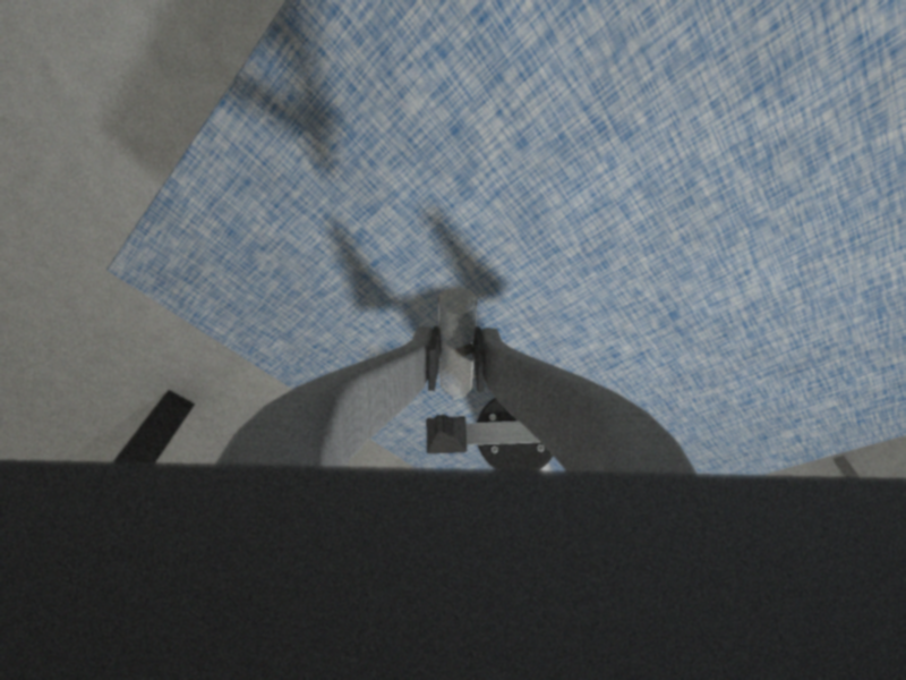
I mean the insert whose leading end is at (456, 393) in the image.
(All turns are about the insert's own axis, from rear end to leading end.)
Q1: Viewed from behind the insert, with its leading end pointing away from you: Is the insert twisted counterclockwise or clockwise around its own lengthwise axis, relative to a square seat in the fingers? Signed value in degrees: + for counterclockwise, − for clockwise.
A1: 28
